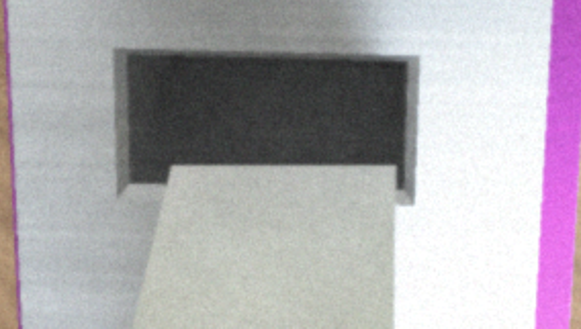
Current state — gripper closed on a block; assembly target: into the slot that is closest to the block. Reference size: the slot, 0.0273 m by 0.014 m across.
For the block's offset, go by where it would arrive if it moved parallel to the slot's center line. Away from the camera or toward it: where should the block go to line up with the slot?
Toward it

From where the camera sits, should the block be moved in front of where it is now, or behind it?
in front

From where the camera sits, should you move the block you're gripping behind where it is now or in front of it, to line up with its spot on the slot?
In front

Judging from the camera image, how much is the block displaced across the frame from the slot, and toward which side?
3 mm toward the right
